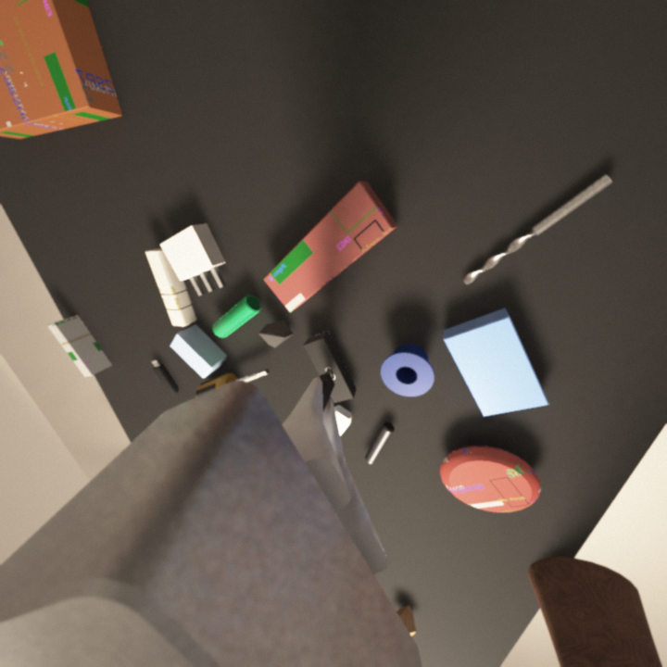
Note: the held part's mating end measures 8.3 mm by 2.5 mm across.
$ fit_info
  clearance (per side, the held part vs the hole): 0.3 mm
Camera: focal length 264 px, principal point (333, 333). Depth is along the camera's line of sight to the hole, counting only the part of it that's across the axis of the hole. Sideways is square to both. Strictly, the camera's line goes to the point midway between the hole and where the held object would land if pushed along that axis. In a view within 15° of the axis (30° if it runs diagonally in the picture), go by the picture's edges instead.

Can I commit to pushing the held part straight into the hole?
Yes. It's lined up and straight, so slide it straight in.
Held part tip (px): (330, 374)
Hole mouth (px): (330, 373)
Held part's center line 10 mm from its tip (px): (326, 382)
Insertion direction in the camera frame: [0.24, -0.39, 0.89]
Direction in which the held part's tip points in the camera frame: [0.24, -0.39, 0.89]
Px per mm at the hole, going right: 1.4
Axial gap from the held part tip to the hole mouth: 1.6 mm
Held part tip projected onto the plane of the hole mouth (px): (330, 373)
